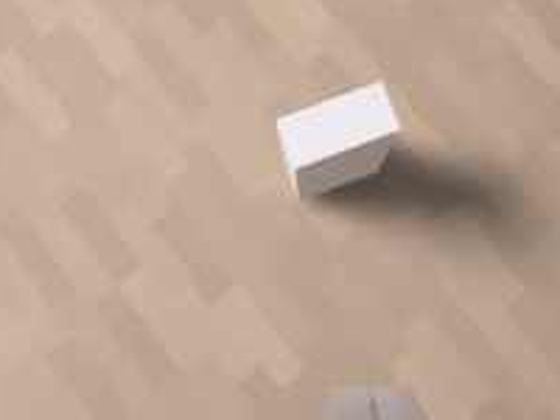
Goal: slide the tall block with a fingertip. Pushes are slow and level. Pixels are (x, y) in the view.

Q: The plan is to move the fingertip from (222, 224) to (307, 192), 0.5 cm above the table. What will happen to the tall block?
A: It slides, and turns counterclockwise by about 10° (seen from above).

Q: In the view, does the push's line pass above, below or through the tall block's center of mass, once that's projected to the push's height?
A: Below it

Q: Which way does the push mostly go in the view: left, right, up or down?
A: right
